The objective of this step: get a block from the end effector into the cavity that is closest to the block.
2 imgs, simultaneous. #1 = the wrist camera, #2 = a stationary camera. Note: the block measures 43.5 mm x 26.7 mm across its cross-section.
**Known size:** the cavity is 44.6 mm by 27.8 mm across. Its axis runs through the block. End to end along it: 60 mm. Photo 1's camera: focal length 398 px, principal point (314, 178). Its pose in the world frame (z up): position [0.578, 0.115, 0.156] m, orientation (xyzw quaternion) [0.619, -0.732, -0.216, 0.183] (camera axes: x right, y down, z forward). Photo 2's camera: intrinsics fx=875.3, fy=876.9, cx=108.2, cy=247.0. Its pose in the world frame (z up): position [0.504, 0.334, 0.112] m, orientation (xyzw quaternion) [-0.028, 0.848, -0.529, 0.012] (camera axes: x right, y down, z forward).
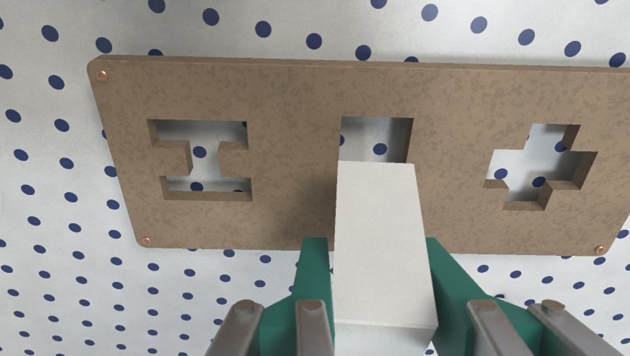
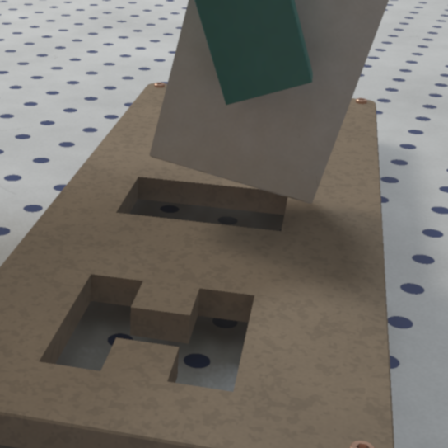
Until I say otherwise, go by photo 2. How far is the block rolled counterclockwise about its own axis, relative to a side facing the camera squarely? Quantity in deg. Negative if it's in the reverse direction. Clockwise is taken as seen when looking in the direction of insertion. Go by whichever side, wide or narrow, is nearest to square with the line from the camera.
1
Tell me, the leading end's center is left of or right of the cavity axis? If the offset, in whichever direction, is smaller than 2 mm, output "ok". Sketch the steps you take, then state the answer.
Leading end at (235, 160), cavity at (204, 202)
Gap along the axis ≈ 13.8 mm
Pushed straight in, it lands at (231, 207)
Its miss has a component of 26.9 px right
Scale that way ≈ 3.6 px/mm
Offset = 26.9 / 3.6 = 7.5 mm
Final answer: Right
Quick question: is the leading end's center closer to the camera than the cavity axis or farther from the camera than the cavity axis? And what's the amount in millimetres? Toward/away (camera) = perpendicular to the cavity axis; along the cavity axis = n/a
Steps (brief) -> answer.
Photo 2: leading end at (235, 160), cavity at (204, 202)
Photo 1: leading end at (370, 201), cavity at (371, 166)
Let g be the gap along the axis, d the offset away from photo 2's camera, and s the offset to the right in photo 2
s ≈ 7.5 mm
In photo 2 it looks 11.7 mm out along the axis: 0.92 g + 0.39 d - 0.01 s = 11.7
In photo 1 it looks -3.7 mm across the axis (right is positive): 0.98 d - 0.18 s = -3.7
Solving: g = 13.8 mm, d = -2.4 mm
Final answer: 2.4 mm closer
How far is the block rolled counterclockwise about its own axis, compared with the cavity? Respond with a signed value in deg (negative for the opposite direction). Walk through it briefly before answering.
Across its leading end, its midline runs from (160, 138) to (310, 182)
Matched to the cavity, that would run from (161, 137) to (310, 183)
So it's rolled about 1° counterclockwise
Final answer: 1
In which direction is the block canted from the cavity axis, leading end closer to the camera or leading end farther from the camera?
Farther
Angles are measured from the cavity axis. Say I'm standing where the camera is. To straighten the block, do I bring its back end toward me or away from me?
Away
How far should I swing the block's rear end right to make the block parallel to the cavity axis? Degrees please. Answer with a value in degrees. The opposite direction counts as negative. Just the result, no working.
-12
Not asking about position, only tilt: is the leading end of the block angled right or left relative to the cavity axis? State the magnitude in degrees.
12° left
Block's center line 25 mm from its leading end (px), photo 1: (372, 254)
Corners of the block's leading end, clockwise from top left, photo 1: (340, 160), (411, 163), (395, 235), (336, 232)
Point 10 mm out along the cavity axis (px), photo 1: (374, 180)
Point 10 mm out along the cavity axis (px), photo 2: (206, 168)
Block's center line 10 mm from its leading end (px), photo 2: (245, 127)
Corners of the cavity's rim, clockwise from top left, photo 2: (138, 176), (288, 192), (281, 231), (115, 212)
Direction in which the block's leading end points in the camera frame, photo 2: [-0.20, 0.82, 0.53]
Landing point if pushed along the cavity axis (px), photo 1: (366, 182)
